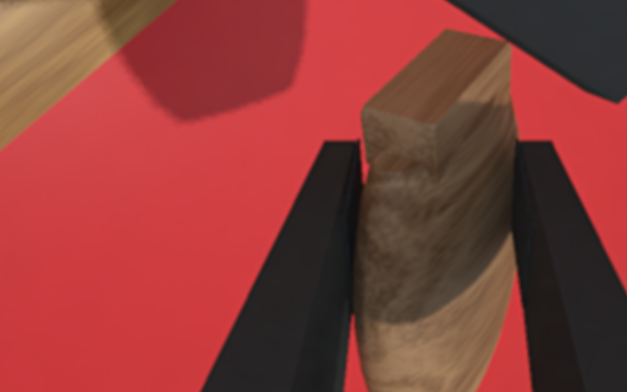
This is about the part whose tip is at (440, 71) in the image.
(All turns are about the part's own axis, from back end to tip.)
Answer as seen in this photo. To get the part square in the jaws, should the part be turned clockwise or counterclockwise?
counterclockwise
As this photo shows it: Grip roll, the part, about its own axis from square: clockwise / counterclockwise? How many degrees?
28 degrees clockwise
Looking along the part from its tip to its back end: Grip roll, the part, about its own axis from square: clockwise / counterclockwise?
clockwise
